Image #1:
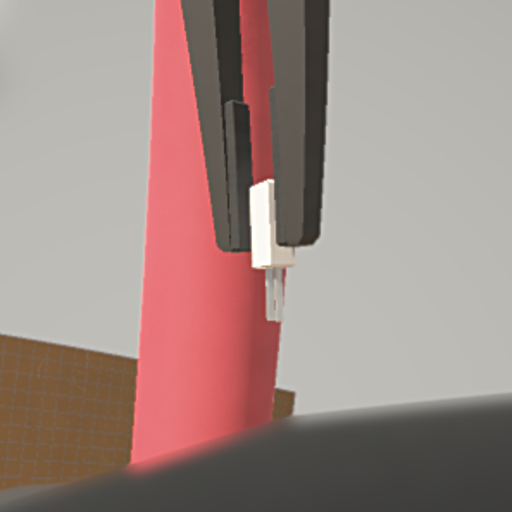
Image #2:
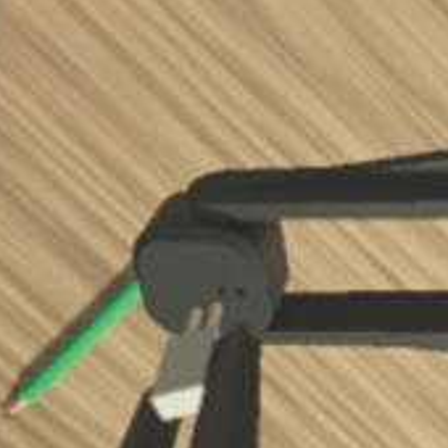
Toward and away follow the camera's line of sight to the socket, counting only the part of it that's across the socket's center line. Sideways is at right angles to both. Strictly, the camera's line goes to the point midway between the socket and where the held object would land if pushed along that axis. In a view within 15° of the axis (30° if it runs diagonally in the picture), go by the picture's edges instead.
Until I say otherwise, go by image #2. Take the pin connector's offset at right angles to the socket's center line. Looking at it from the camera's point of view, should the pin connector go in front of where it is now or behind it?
behind
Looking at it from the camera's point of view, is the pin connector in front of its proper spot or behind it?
front
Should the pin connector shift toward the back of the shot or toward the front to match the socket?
Toward the back
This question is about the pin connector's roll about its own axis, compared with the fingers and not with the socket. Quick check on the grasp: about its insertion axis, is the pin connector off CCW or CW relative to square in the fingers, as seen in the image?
CW
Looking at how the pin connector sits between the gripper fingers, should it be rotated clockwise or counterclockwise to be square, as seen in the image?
Counterclockwise
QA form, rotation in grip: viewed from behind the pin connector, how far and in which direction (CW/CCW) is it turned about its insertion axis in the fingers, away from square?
21° CW
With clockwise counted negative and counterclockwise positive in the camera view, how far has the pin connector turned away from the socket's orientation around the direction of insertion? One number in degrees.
+13°
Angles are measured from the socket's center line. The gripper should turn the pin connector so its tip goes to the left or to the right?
So the tip goes to the right.
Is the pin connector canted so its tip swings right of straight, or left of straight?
Left
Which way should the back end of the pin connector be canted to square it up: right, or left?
It should be canted left.
